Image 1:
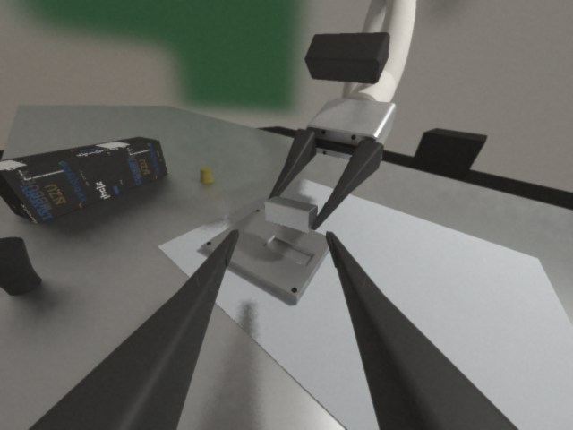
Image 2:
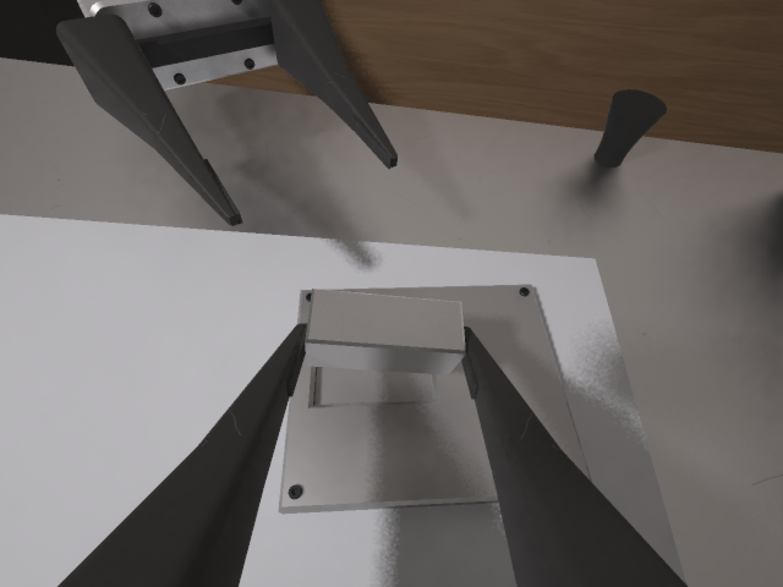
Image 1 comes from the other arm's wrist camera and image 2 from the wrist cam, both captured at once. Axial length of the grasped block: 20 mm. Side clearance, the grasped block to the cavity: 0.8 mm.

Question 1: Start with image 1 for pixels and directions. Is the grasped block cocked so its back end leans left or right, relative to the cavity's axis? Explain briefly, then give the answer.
Bottom at (290, 223)
20 mm back along its center line: (290, 203)
If it were straight, that would be at (292, 204)
The difference has a component of 1.8 px left
At about 1.12 px/mm, that's 1.8 / 1.12 = 1.6 mm
Its back end leans asin(1.6 / 20) = 5° that way, so its bottom points right
=> Left

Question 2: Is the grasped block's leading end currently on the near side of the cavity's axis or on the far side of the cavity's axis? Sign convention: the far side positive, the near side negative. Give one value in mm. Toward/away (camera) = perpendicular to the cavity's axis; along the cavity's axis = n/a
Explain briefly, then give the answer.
Image 1: bottom at (290, 223), cavity at (289, 249)
Image 2: bottom at (379, 346), cavity at (373, 378)
Let g be the gap along the axis, d the offset away from image 1's camera, and s the offset to the right in image 1
s ≈ -1.4 mm
In image 1 it looks 24.4 mm out along the axis: 0.74 g + 0.67 d = 24.4
In image 2 it looks 10.2 mm out along the axis: 0.38 g - 0.83 d - 0.41 s = 10.2
Solving: g = 30.7 mm, d = 2.5 mm
=> 2.5

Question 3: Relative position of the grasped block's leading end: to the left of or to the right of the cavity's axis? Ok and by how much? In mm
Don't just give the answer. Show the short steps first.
Bottom at (290, 223), cavity at (289, 249)
Gap along the axis ≈ 30.9 mm
Pushed straight in, it lands at (288, 247)
Its miss has a component of 1.3 px left
Scale that way ≈ 0.98 px/mm
Offset = 1.3 / 0.98 = 1.3 mm
=> Left, 1.3 mm

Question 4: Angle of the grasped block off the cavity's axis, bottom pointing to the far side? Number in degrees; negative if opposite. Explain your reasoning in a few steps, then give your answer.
If it were straight, the grasped block would be seen about 55° from end-on
It's seen about 63° from end-on
Its back end leans 63 - 55 = 8° to the far side, so its bottom points to the near side
=> -8

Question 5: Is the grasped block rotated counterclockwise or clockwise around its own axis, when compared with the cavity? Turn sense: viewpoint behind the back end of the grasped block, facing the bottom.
Clockwise

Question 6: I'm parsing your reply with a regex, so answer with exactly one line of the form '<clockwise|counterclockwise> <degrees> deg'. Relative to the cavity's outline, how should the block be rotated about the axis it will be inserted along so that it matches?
counterclockwise 3 deg

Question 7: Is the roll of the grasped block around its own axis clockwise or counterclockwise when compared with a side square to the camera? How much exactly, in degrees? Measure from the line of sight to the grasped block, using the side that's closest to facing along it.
Clockwise, 32°
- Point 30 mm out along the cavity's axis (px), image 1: (291, 225)
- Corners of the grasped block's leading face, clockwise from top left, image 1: (266, 220), (276, 214), (315, 225), (307, 233)
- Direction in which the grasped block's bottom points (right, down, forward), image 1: [0.01, 0.91, 0.42]
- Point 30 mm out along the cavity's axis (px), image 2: (372, 344)
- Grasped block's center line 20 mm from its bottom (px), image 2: (388, 320)
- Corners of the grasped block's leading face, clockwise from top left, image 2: (315, 320), (442, 330), (444, 373), (309, 364)
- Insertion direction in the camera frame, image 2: [-0.03, 0.56, 0.83]
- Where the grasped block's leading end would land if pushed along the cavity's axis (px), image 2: (379, 381)
